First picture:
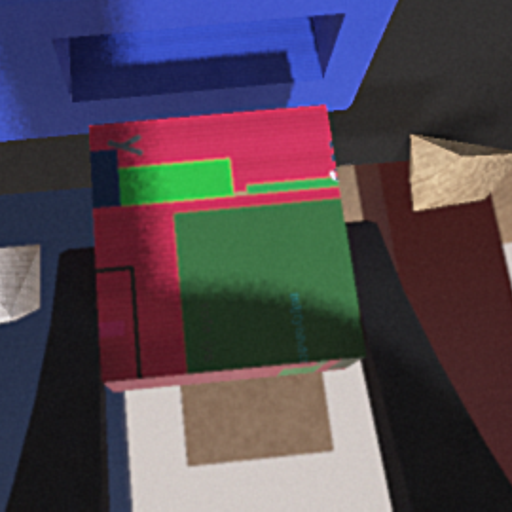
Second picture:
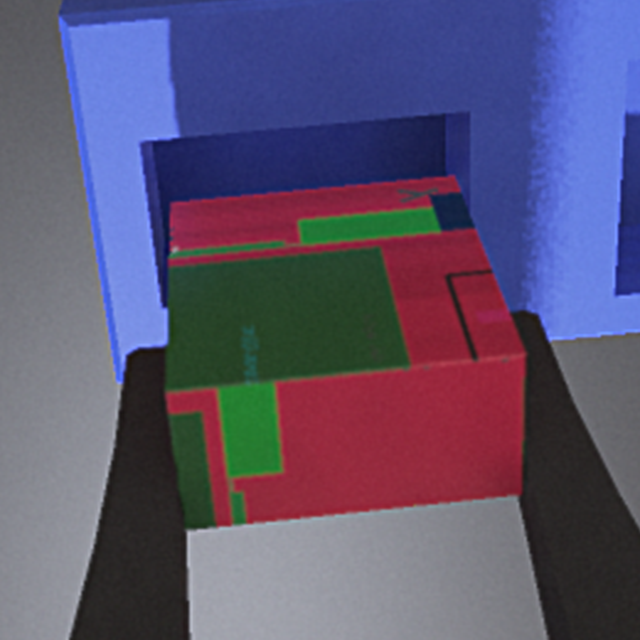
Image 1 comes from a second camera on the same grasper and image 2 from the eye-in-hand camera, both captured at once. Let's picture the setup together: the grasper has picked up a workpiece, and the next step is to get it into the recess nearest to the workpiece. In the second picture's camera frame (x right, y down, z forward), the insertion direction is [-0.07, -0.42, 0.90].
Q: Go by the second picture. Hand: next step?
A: It's lined up and straight, so slide it straight in.
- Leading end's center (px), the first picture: (206, 133)
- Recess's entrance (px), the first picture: (198, 61)
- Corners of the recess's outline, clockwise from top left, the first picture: (51, 38), (346, 12), (323, 79), (72, 102)
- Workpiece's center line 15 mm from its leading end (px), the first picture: (220, 260)
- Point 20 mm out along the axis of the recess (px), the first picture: (216, 223)
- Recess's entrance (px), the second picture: (311, 213)
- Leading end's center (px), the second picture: (317, 250)
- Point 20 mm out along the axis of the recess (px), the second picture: (329, 329)
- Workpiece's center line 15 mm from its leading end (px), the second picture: (333, 346)
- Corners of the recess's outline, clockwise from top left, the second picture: (138, 141), (469, 111), (470, 279), (161, 309)
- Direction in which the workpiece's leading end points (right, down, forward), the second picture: [-0.08, -0.42, 0.90]
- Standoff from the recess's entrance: 9.0 mm
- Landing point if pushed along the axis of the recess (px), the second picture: (309, 203)
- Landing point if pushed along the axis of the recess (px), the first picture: (199, 64)
